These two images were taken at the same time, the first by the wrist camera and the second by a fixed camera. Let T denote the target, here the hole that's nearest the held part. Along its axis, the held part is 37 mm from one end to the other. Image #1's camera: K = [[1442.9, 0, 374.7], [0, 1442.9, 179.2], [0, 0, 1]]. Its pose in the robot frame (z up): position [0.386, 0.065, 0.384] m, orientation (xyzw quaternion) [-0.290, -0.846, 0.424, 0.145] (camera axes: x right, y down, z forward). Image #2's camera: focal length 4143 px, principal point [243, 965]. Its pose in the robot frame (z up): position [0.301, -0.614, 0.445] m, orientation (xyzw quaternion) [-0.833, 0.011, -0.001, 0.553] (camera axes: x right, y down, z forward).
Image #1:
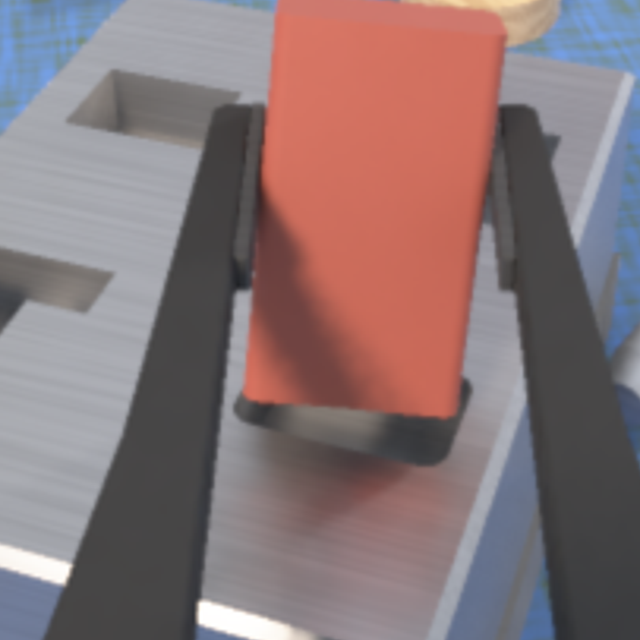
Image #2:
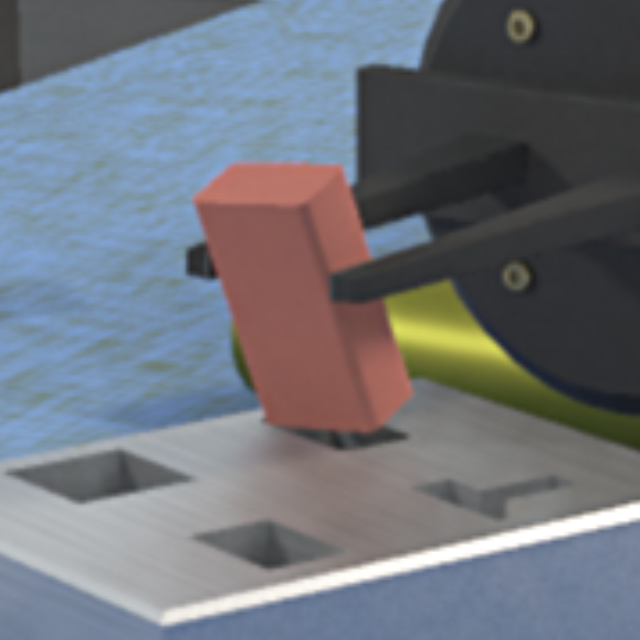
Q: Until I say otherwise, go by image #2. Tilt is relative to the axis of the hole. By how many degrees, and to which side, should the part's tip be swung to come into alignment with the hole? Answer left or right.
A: 15.9 degrees, left
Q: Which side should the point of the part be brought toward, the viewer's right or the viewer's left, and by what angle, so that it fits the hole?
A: The viewer's left, 15.9°
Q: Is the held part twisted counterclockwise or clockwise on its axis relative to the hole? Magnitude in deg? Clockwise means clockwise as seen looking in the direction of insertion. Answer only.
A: 18.2 degrees counterclockwise
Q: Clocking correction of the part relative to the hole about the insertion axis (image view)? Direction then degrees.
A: CW 18.2 deg
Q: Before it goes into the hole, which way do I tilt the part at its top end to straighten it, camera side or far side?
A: Far side
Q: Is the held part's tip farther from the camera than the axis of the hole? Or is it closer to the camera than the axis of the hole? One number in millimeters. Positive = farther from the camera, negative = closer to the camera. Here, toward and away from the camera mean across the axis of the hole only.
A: 1
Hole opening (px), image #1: [353, 397]
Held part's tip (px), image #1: [350, 382]
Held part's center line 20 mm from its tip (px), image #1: [371, 191]
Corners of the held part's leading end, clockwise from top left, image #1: [250, 348], [450, 366], [458, 418], [242, 399]
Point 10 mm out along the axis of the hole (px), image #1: [352, 324]
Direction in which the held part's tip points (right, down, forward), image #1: [-0.10, 0.95, 0.30]
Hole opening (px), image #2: [334, 428]
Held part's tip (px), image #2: [339, 407]
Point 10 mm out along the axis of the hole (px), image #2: [334, 362]
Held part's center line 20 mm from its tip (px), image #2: [301, 289]
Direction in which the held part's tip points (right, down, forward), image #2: [0.29, 0.78, 0.55]
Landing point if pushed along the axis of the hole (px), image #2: [339, 427]
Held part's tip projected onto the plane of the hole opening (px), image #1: [350, 403]
